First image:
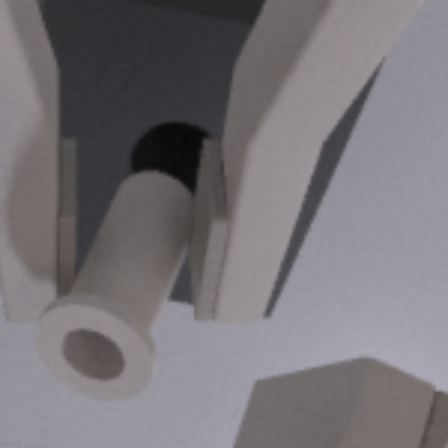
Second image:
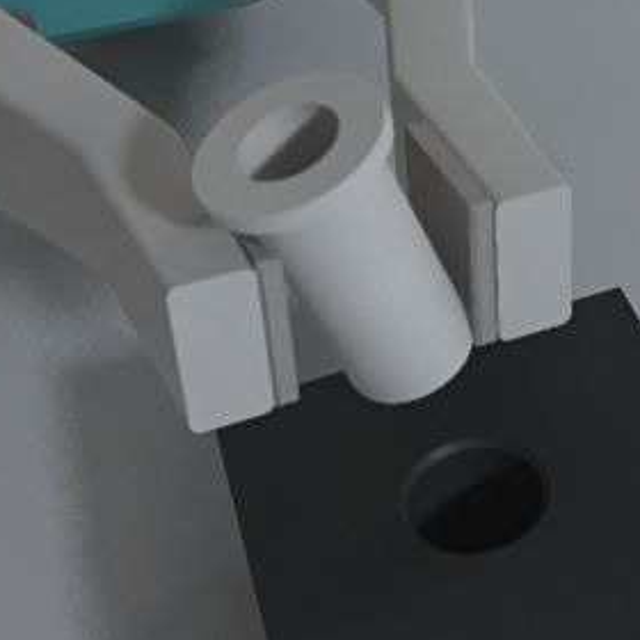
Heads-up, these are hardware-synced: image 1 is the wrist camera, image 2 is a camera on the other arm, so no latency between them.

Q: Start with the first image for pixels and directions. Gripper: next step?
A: Swing the gripped bushing's back end 14 degrees right, pivoting on its tip. Shift the gripped bushing 2.0 mm right and 5.9 mm to the far side. Then guide it straight in.
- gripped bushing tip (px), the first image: (156, 211)
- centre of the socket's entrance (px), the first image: (174, 165)
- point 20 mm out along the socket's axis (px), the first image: (165, 259)
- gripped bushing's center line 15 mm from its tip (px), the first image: (124, 284)
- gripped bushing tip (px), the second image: (410, 348)
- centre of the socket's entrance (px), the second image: (474, 494)
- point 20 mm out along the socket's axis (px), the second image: (448, 354)
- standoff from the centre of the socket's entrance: 16.9 mm
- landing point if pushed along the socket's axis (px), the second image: (434, 464)
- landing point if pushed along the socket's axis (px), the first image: (165, 131)

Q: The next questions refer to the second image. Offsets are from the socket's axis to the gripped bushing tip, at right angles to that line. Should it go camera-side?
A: Yes.

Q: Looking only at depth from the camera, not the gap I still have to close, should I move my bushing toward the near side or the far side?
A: Toward the near side.
